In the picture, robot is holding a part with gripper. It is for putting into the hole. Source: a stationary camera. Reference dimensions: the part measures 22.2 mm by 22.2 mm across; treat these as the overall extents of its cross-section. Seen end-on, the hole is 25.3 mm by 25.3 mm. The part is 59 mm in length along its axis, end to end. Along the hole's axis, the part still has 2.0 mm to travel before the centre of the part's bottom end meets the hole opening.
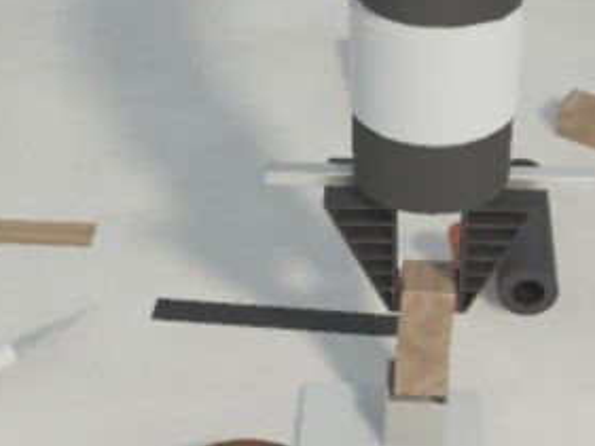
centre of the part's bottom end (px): [419, 378]
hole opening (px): [417, 381]
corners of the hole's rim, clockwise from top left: [389, 360], [445, 362], [446, 403], [387, 401]
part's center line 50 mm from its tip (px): [427, 292]
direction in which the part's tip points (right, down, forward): [-0.10, 0.83, 0.54]
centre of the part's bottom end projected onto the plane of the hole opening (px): [419, 381]
